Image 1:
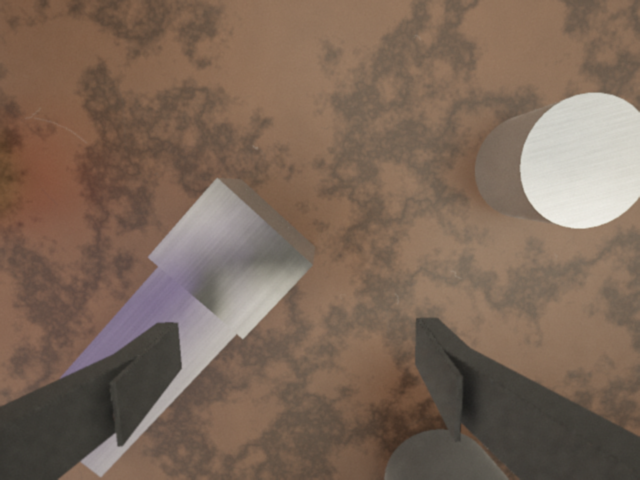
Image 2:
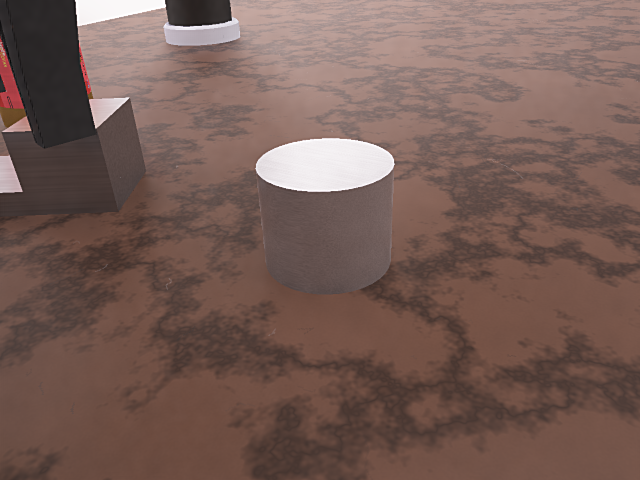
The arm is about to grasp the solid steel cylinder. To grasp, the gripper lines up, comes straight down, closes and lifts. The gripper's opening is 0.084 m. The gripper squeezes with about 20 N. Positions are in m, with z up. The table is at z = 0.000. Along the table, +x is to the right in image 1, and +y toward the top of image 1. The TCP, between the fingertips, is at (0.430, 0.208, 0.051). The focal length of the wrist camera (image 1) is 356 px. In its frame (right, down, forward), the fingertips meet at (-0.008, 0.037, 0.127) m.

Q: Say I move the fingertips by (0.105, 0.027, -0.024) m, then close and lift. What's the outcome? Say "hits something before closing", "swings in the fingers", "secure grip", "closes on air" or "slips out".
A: closes on air

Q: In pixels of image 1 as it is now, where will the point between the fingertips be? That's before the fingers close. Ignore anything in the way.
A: (558, 255)

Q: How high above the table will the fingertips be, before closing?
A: 0.028 m
